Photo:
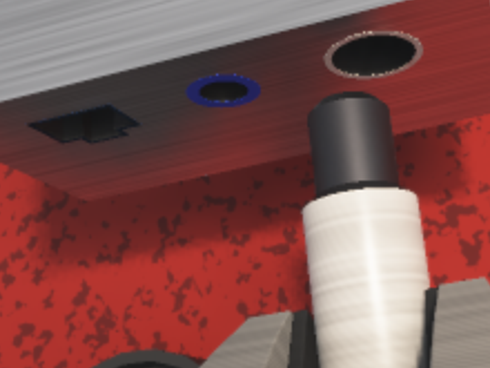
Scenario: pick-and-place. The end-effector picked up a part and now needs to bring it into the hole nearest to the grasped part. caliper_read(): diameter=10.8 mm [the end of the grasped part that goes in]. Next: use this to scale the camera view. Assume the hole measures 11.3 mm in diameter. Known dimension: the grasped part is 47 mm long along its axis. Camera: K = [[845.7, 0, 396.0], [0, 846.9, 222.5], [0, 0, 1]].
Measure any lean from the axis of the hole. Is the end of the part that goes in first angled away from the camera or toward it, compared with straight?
toward

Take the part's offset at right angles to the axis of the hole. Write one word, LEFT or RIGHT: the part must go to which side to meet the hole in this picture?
RIGHT

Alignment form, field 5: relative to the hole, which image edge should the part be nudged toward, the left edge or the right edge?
Right edge

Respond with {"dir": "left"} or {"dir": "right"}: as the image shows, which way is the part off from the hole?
{"dir": "left"}
